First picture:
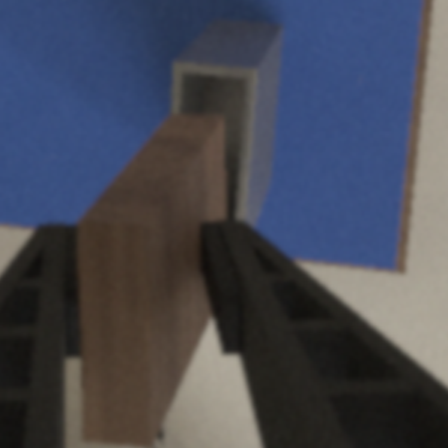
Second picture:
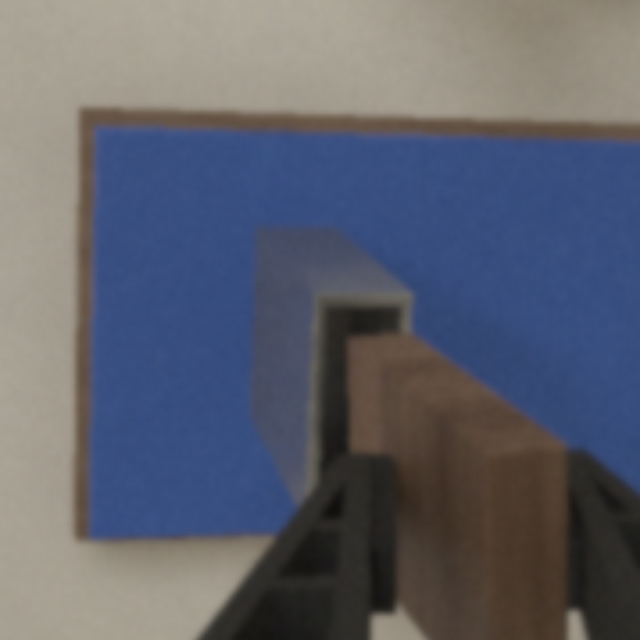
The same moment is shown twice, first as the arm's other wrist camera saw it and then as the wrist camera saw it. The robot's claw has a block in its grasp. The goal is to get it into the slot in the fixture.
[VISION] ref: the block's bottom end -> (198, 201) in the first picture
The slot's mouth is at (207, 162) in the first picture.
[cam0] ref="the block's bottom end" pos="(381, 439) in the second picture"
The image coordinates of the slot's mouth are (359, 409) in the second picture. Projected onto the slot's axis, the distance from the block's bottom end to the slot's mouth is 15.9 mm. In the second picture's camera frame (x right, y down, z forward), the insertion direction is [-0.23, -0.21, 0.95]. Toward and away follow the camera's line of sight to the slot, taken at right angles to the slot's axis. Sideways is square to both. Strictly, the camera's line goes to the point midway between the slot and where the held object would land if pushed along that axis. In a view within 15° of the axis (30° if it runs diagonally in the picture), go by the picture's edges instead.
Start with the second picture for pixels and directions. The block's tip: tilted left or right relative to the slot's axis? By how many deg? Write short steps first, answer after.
Tip at (381, 439)
30 mm back along its center line: (467, 524)
If it were straight, that would be at (455, 535)
The difference has a component of 12.1 px right
At about 10.64 px/mm, that's 12.1 / 10.64 = 1.1 mm
Its tail end leans asin(1.1 / 30) = 2° that way, so its tip points left
Answer: left, 2°
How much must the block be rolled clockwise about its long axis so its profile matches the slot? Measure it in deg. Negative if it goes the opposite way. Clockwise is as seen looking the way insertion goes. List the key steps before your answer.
Across its tip, its midline runs from (350, 442) to (413, 436)
Matched to the slot, that would run from (350, 440) to (413, 438)
So it's rolled about 4° counterclockwise
Answer: 4
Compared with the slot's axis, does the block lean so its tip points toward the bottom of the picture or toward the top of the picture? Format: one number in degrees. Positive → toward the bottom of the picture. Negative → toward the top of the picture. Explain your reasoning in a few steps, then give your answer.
Tip at (381, 439)
30 mm back along its center line: (467, 524)
If it were straight, that would be at (455, 535)
The difference has a component of 9.9 px toward the top of the picture
At about 10.4 px/mm, that's 9.9 / 10.4 = 1.0 mm
Its tail end leans asin(1.0 / 30) = 2° that way, so its tip points toward the bottom of the picture
Answer: 2
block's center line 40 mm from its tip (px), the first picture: (128, 313)
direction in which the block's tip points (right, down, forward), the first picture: [0.25, -0.21, 0.94]
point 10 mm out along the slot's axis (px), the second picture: (377, 433)
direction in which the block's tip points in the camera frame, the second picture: [-0.27, -0.17, 0.95]
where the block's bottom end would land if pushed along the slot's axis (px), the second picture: (351, 399)
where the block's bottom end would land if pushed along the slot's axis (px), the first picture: (214, 171)
